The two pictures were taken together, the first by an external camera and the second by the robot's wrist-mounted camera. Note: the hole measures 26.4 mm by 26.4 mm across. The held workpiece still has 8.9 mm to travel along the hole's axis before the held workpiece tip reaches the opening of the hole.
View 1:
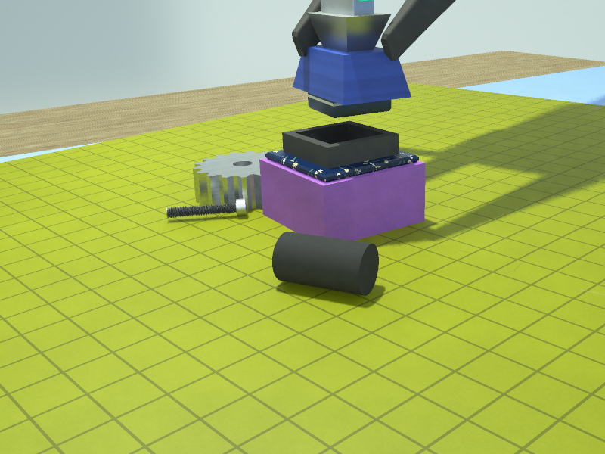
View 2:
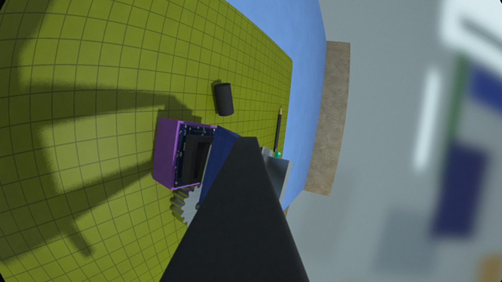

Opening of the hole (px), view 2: (207, 159)
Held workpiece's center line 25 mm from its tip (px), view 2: (242, 173)
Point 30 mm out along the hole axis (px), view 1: (337, 58)
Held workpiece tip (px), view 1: (348, 109)

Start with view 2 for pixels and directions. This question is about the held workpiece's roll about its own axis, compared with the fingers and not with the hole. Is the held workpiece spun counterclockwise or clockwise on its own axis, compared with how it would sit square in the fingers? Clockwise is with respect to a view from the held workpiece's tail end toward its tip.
Clockwise

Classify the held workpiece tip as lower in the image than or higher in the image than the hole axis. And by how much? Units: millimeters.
1.9 mm lower

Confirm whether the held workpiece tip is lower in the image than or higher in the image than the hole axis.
Lower
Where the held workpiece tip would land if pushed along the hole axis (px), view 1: (349, 131)

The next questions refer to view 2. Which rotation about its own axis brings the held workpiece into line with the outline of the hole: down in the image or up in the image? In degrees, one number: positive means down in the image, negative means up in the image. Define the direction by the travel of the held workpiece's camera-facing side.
9

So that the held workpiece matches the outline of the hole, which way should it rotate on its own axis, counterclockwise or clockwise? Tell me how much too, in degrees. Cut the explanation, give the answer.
9° counterclockwise

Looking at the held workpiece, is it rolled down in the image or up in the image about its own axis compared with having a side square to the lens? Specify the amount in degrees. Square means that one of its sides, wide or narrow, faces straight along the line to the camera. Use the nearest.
7° down
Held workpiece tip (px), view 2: (212, 164)

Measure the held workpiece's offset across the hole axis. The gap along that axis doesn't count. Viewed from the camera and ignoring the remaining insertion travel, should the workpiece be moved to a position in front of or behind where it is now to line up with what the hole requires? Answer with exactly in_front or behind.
behind
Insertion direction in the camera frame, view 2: [-0.88, -0.18, 0.44]
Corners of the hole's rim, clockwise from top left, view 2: (197, 142), (220, 142), (216, 174), (193, 178)
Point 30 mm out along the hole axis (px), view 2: (241, 170)
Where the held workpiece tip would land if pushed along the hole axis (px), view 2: (202, 160)
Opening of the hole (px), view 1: (339, 133)
